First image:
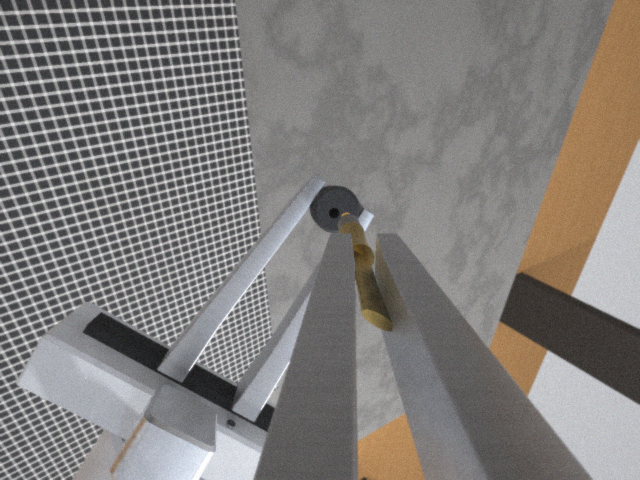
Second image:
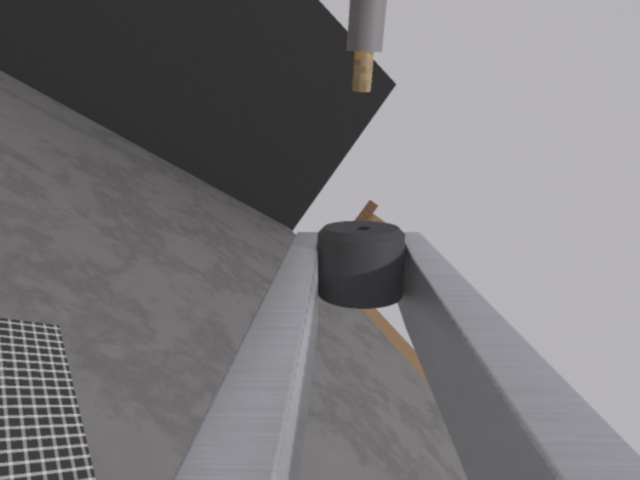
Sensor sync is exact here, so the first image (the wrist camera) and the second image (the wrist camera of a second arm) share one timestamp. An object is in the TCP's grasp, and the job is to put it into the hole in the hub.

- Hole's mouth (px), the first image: (334, 213)
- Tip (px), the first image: (346, 217)
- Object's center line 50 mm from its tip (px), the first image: (365, 278)
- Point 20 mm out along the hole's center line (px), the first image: (341, 217)
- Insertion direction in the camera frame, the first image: [-0.11, -0.14, 0.98]
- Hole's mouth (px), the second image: (360, 228)
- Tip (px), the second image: (361, 91)
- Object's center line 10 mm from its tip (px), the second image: (365, 39)
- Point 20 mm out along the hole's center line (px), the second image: (362, 138)
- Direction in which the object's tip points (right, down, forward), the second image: [-0.04, 0.91, 0.42]
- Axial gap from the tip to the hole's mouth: 30 mm
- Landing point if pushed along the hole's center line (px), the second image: (358, 227)
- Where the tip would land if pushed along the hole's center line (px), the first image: (334, 211)
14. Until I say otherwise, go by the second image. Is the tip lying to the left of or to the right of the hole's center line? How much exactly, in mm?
0 mm
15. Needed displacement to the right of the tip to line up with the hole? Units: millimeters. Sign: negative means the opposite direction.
0
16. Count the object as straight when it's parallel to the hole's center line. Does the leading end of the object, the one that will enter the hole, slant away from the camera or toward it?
away
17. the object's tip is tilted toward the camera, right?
no
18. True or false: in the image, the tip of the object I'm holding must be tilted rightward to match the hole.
True
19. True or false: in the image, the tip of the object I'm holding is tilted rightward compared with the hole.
False
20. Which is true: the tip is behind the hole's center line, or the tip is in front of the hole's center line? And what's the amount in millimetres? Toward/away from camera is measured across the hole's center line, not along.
0 mm
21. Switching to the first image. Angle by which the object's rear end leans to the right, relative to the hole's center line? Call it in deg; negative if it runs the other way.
-5
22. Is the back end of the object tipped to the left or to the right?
left
